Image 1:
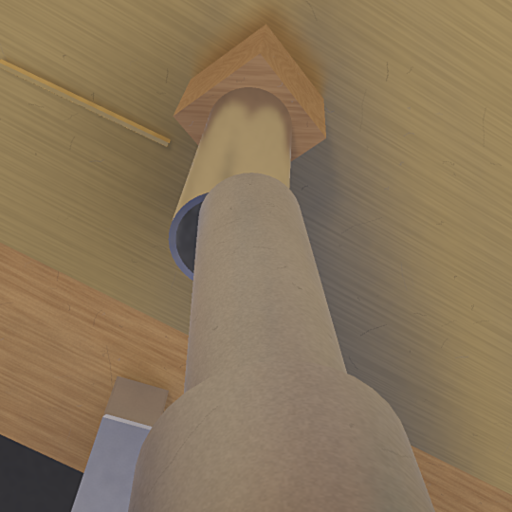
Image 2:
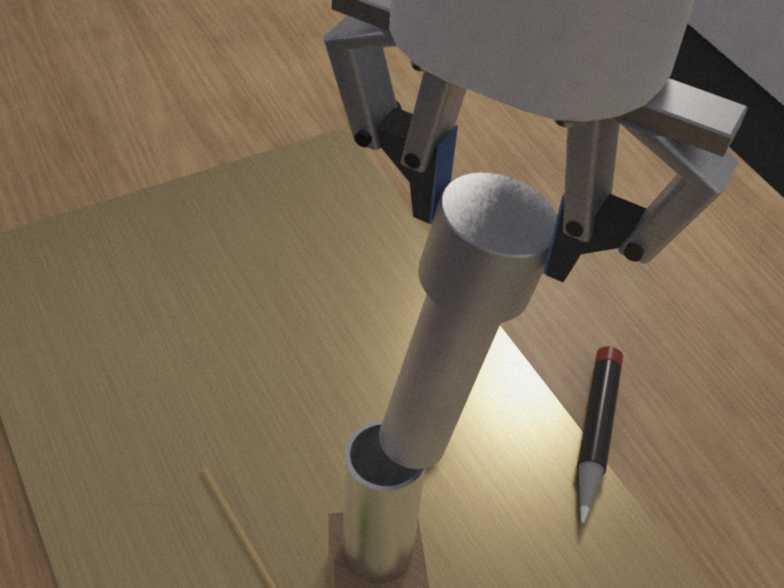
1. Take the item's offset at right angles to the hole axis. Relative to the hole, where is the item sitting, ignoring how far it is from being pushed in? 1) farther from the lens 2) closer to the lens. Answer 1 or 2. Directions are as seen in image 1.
2
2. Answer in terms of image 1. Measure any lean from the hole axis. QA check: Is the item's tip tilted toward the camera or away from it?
The tip is tilted 8° away from the camera.
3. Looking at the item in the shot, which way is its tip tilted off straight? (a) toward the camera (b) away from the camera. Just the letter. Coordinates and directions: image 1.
b
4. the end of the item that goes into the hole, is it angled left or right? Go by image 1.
left
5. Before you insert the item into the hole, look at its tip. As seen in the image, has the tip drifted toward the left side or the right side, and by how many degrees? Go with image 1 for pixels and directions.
The left side, 5 degrees
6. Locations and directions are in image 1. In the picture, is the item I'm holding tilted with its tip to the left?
Yes
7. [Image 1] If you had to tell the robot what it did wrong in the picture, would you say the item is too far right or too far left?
I'd say it's too far right.
